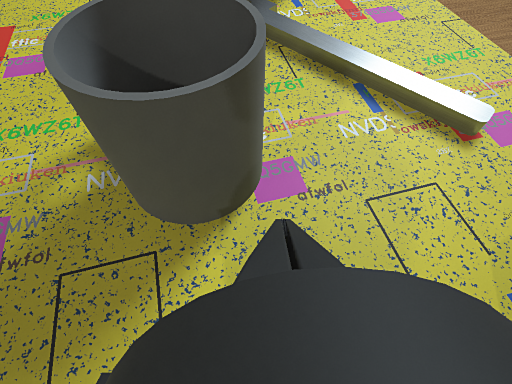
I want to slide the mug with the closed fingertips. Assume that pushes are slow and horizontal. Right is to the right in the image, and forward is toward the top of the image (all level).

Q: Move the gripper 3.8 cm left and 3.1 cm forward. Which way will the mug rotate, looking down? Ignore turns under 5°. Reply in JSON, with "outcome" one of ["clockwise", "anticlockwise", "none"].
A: {"outcome": "none"}

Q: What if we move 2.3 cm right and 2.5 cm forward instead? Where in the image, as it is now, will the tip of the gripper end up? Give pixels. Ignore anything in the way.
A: (321, 183)

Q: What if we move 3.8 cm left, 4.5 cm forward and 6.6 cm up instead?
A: (194, 47)

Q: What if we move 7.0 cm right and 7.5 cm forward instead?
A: (384, 120)

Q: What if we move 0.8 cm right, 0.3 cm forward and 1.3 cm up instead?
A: (301, 204)
